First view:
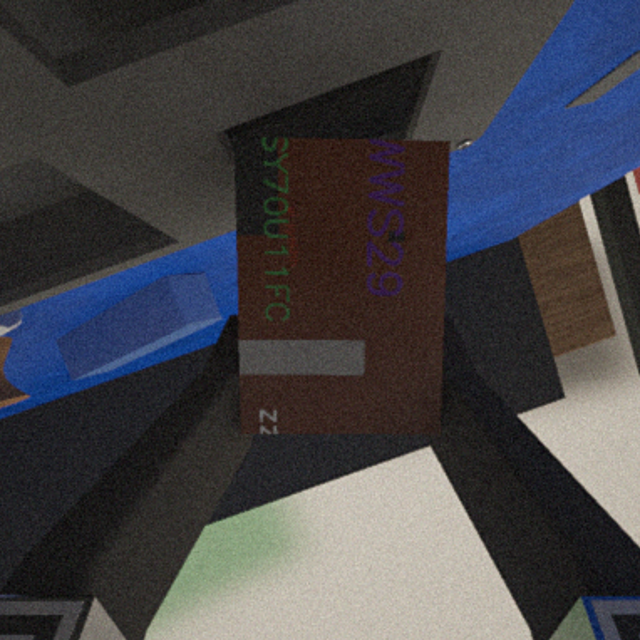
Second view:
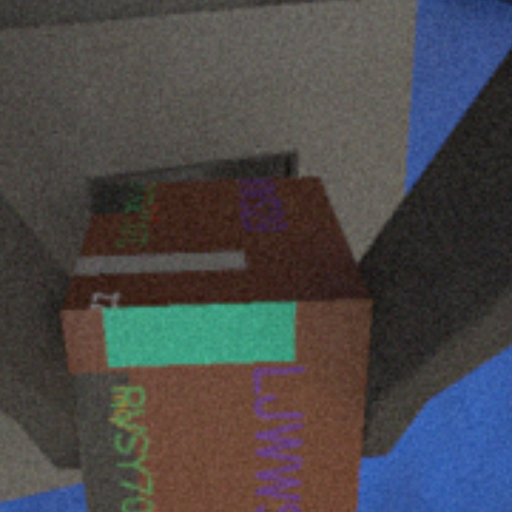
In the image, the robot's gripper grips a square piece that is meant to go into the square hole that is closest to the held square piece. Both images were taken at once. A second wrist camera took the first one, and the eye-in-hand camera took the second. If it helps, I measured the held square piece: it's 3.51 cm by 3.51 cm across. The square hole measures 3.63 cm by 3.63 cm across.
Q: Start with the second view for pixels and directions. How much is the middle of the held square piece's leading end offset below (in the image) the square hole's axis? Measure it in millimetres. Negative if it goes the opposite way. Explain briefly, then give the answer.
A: Leading end at [213, 281], square hole at [201, 270]
Gap along the axis ≈ 6.5 mm
Pushed straight in, it lands at [200, 269]
Its miss has a component of 1.4 px up in the image
Scale that way ≈ 5.34 px/mm
Offset = 1.4 / 5.34 = 0.3 mm
=> -0.3

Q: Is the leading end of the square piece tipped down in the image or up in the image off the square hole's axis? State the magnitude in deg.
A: Up, 2°

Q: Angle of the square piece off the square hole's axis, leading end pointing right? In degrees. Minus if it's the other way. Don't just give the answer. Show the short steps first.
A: Leading end at [213, 281]
30 mm back along its center line: [217, 363]
If it were straight, that would be at [287, 350]
The difference has a component of 65.9 px left
At about 6.56 px/mm, that's 65.9 / 6.56 = 10.0 mm
Its tail end leans asin(10.0 / 30) = 19° that way, so its leading end points right
=> +19
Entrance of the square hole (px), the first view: [330, 139]
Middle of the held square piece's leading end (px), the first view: [341, 171]
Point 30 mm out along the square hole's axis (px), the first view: [380, 287]
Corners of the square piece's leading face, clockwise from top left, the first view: [233, 137], [450, 140], [416, 195], [264, 193]
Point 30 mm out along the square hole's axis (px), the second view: [269, 334]
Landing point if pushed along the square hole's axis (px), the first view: [330, 138]
